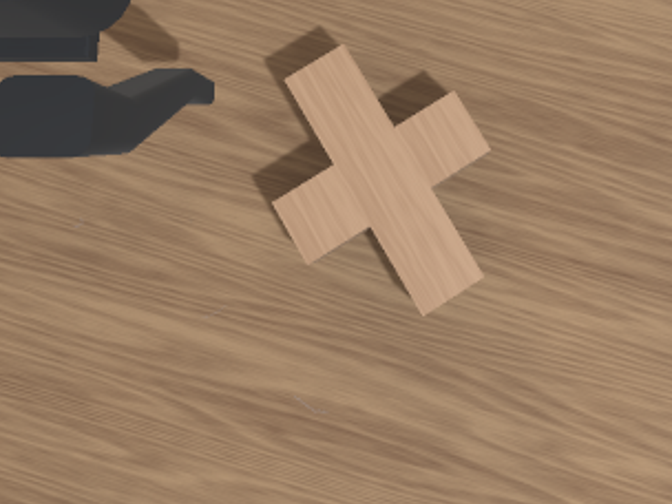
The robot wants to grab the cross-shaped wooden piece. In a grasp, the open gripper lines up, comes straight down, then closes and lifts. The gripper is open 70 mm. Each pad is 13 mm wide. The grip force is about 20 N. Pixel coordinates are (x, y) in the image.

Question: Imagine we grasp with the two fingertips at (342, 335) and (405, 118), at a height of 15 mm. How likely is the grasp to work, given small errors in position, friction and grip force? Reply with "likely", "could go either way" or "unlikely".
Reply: could go either way
